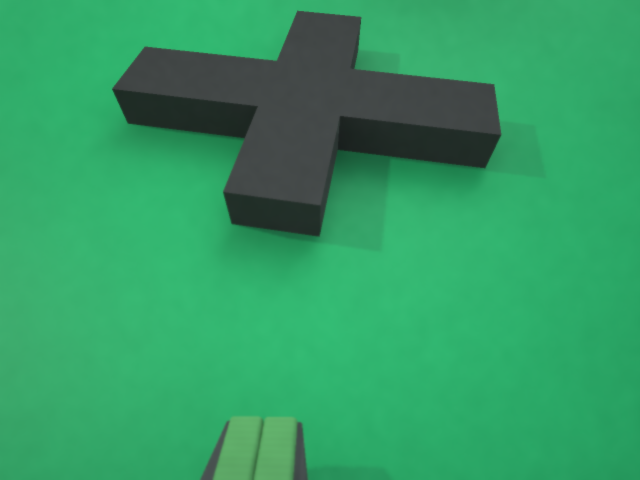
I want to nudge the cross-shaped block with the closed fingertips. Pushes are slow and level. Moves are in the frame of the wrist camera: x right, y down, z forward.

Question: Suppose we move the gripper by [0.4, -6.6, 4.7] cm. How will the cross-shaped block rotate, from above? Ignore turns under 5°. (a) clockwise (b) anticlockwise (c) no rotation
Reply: c

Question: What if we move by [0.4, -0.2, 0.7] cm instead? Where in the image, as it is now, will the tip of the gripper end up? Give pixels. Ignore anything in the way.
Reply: [285, 422]

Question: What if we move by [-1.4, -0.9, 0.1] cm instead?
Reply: [197, 402]

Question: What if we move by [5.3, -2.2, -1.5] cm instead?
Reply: [573, 366]
